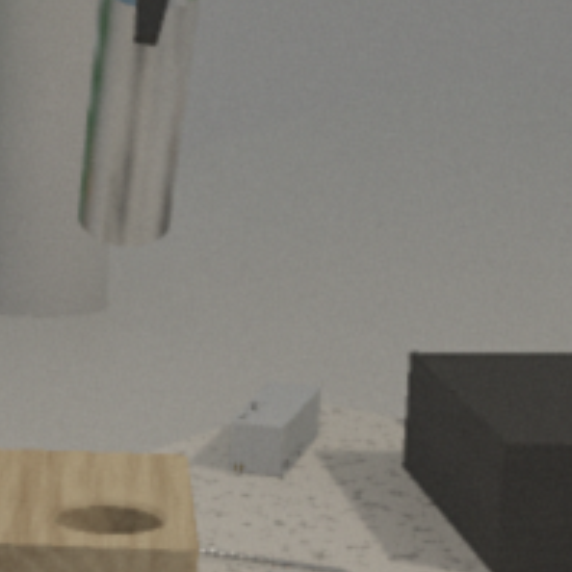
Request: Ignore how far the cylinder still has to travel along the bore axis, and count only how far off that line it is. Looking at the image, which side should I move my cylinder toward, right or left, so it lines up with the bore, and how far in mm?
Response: Left, 1.2 mm

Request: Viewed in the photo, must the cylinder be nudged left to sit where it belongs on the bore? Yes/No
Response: Yes

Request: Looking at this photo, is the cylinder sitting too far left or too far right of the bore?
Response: It's sitting too far right.

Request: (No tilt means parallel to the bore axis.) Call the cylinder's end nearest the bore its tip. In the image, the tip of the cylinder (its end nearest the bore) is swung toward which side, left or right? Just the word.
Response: left

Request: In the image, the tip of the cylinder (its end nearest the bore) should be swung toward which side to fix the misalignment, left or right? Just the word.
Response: right

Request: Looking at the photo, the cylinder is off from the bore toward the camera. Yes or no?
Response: No

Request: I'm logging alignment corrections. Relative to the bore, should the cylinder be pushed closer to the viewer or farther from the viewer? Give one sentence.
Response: It should be pushed closer to the viewer.

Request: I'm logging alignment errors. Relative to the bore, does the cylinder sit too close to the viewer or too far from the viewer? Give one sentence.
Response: It sits too far from the viewer.

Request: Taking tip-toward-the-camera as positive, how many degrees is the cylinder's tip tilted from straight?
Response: -28 degrees

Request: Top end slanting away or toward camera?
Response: toward
